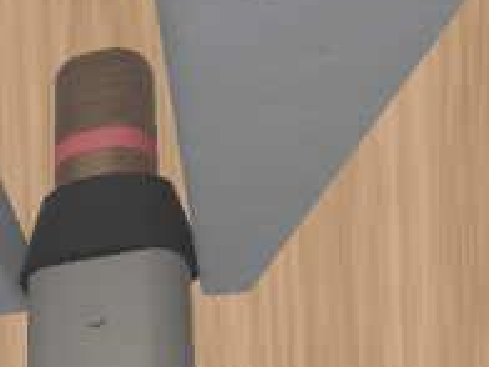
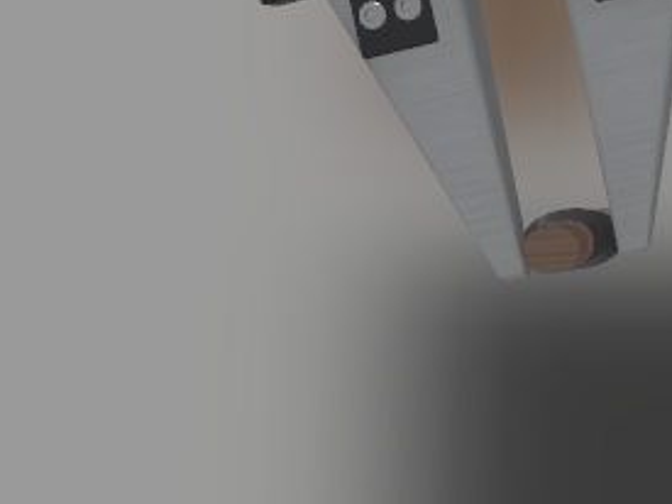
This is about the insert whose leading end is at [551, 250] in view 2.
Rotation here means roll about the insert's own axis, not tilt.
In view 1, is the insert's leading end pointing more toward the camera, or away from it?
Away

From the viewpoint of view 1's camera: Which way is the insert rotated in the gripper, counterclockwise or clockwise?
Counterclockwise

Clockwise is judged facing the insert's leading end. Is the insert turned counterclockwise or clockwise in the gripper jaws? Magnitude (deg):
Clockwise, 9 deg
